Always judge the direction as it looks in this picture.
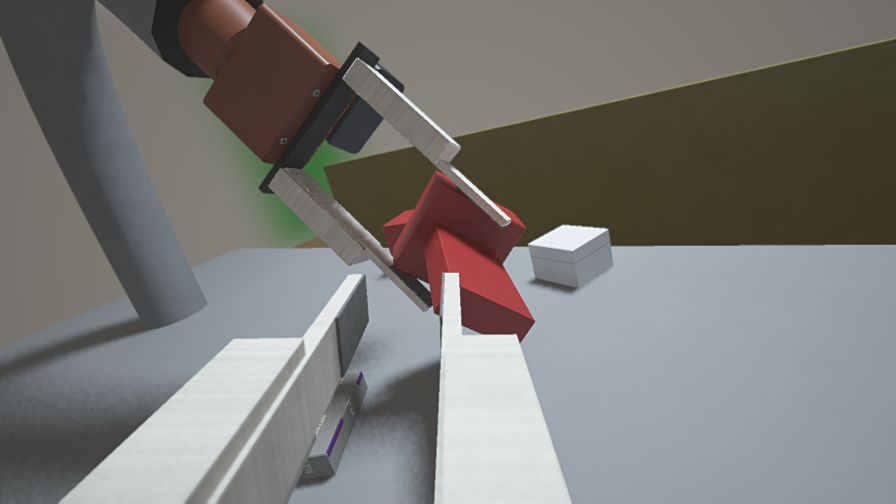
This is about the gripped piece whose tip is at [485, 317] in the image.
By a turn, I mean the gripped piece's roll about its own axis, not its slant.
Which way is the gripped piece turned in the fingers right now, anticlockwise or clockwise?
anticlockwise
